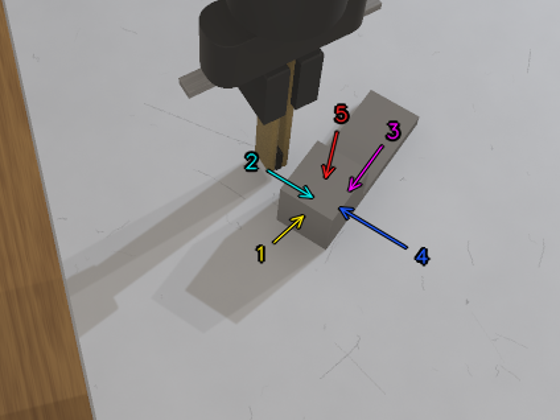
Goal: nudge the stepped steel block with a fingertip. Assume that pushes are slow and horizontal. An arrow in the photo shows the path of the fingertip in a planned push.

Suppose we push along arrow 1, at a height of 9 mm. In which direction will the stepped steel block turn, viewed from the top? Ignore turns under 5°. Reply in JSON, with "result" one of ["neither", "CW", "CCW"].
{"result": "neither"}
